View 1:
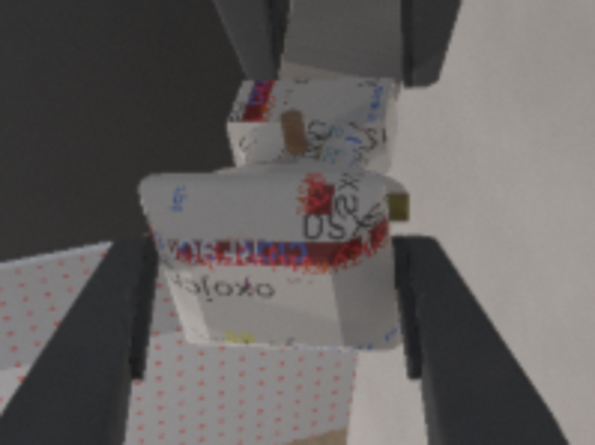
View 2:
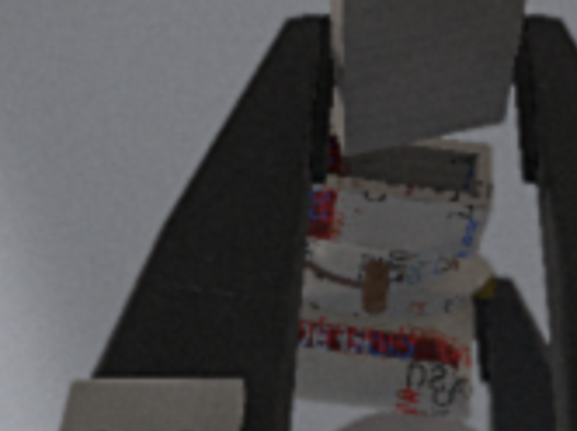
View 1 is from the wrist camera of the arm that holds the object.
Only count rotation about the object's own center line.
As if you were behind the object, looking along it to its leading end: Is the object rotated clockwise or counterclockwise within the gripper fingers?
counterclockwise

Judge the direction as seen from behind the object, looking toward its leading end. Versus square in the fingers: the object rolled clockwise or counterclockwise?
counterclockwise

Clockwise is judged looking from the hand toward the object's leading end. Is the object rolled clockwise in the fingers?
no
